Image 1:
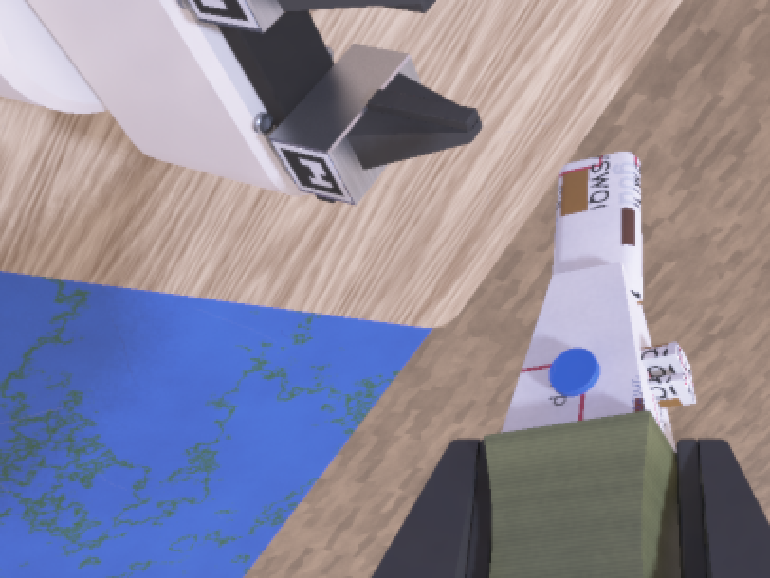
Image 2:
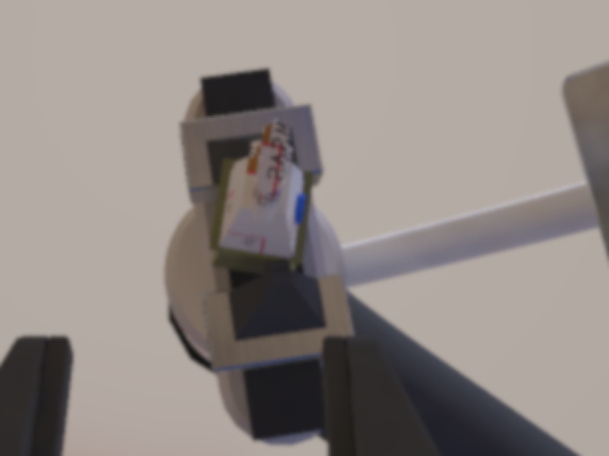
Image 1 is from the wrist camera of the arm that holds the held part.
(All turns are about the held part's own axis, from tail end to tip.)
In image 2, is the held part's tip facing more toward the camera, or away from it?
toward
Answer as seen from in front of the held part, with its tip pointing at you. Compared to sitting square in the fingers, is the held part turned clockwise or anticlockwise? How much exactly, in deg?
clockwise, 17 degrees
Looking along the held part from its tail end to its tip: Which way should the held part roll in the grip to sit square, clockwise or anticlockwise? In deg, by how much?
clockwise, 17 degrees
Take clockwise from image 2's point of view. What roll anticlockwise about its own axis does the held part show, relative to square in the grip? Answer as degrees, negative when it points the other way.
-17
